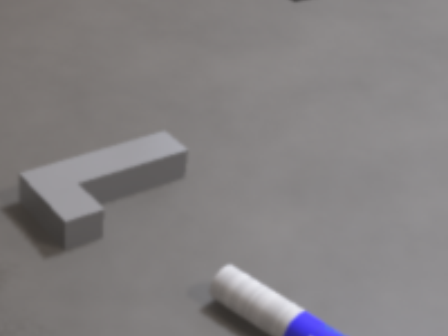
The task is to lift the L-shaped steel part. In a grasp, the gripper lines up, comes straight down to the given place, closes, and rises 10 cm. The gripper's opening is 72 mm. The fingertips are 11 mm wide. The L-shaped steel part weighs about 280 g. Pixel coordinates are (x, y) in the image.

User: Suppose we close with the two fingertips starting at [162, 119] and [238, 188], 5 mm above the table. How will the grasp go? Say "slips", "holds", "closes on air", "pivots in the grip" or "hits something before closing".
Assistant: closes on air
